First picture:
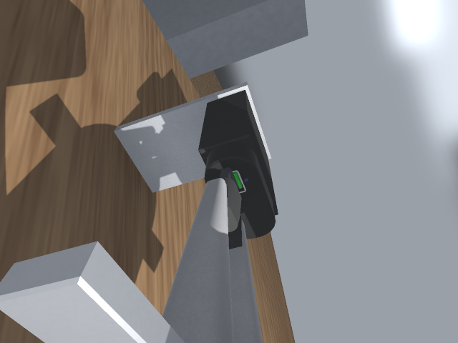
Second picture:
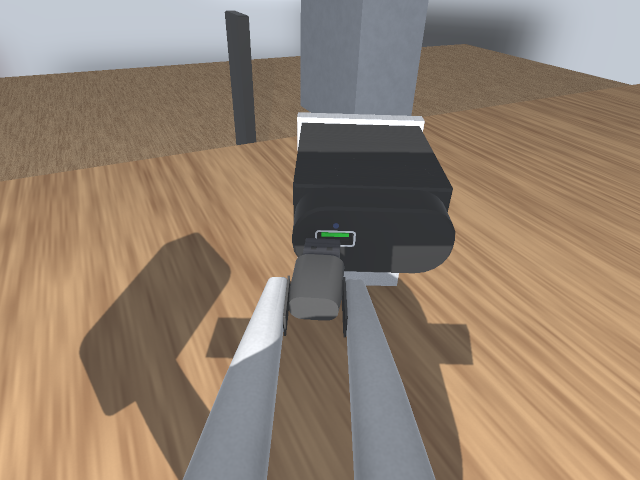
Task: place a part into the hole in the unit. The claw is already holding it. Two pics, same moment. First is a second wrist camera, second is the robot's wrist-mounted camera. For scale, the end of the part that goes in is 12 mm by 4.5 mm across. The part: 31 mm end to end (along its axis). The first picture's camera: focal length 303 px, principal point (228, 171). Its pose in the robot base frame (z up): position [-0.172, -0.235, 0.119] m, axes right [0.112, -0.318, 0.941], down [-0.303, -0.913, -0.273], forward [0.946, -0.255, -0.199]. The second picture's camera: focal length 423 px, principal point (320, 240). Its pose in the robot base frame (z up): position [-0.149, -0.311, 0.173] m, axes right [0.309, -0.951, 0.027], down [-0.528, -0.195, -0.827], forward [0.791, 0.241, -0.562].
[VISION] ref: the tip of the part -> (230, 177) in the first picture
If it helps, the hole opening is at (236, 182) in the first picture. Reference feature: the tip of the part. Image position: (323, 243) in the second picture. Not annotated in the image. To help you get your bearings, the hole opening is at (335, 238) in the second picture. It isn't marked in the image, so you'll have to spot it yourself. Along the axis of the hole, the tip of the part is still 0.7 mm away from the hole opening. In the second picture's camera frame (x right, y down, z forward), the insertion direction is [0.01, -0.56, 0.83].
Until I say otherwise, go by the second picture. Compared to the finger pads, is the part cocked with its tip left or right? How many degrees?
4.8° right

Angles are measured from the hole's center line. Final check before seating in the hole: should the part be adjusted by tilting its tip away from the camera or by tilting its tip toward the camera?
It should be adjusted by tilting its tip 2.8° away from the camera.

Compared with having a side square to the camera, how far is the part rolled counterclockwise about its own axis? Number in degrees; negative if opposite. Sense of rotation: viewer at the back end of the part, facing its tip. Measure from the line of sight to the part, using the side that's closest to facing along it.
6.8

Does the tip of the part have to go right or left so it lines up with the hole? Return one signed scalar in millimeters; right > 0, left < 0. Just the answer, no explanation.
4

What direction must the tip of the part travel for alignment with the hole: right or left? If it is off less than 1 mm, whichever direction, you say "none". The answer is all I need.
right

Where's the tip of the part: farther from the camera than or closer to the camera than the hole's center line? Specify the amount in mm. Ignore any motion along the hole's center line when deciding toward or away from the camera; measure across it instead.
1 mm farther

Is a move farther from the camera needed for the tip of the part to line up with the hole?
no

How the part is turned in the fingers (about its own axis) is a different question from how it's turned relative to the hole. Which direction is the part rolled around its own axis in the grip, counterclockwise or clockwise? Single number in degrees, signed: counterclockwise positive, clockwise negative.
1.9

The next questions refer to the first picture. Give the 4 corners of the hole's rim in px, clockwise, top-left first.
(226, 174), (236, 171), (244, 190), (235, 193)

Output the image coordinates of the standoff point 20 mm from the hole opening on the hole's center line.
(236, 209)

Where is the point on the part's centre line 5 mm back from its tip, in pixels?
(229, 183)

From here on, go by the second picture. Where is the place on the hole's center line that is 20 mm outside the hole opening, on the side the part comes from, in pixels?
(336, 274)

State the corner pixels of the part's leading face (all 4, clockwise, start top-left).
(306, 237), (340, 239), (340, 249), (306, 247)

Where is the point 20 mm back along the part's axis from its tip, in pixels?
(317, 282)

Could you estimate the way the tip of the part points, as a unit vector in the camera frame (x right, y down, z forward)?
[0.10, -0.60, 0.79]

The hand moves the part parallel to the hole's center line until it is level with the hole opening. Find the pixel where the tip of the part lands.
(323, 242)

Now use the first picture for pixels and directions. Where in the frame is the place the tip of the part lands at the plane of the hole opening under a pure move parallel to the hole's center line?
(230, 177)
